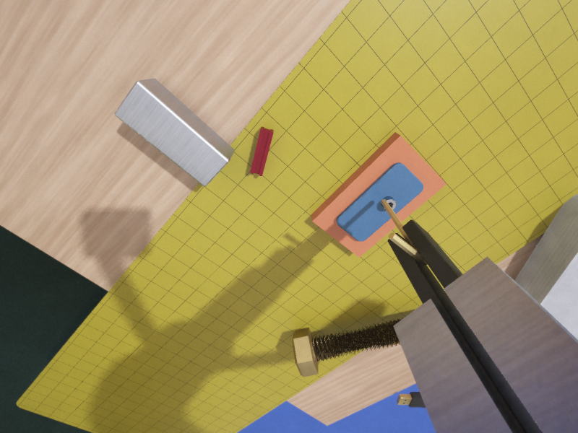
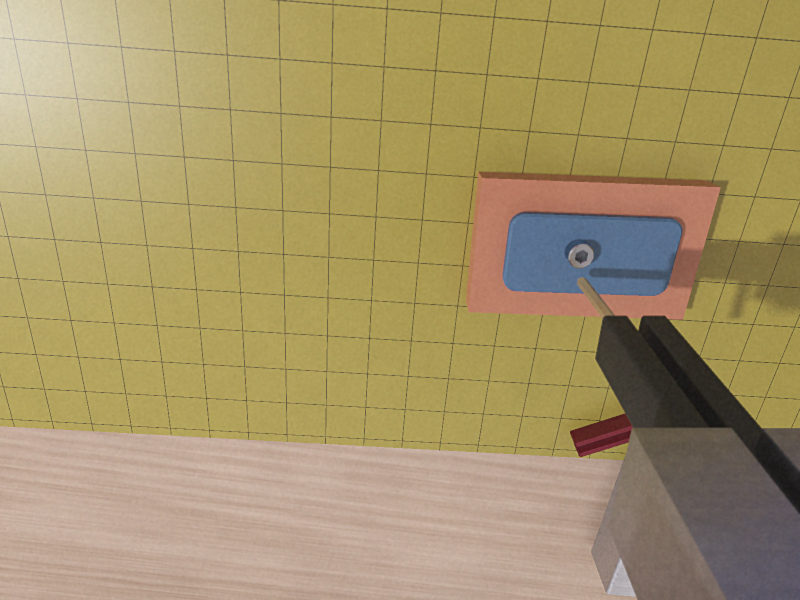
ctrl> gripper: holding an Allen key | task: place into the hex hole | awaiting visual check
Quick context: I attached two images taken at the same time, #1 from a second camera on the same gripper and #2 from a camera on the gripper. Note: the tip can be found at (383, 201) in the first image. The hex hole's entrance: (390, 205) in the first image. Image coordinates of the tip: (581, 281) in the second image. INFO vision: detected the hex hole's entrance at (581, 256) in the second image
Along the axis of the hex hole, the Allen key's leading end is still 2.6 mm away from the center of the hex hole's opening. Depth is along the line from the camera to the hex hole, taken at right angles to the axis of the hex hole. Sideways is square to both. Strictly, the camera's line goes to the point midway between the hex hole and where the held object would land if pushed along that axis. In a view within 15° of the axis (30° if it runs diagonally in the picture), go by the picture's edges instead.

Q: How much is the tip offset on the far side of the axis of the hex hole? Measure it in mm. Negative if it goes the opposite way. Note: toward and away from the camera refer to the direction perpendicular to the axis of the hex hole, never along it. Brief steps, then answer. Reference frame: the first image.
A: The first image: tip at (383, 201), hex hole at (390, 205)
The second image: tip at (581, 281), hex hole at (581, 256)
Let g be the gap along the axis, d the offset away from the first image's camera, and s the offset to the right in the first image
s ≈ -1.5 mm
In the first image it looks -4.2 mm out along the axis: 0.55 g + 0.84 d + 0.01 s = -4.2
In the second image it looks 5.9 mm out along the axis: 0.46 g - 0.52 d - 0.72 s = 5.9
Solving: g = 2.8 mm, d = -6.8 mm
Answer: -6.8
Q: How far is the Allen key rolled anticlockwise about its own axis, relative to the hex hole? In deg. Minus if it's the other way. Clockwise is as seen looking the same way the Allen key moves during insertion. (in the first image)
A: 2
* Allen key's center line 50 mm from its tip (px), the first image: (416, 251)
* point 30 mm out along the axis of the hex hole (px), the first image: (409, 231)
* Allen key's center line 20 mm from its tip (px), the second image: (603, 310)
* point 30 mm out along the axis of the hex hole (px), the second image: (615, 298)
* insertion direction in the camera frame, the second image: [0.00, -0.43, 0.90]
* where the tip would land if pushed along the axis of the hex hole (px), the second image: (579, 277)
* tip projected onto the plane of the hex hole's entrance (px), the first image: (382, 199)
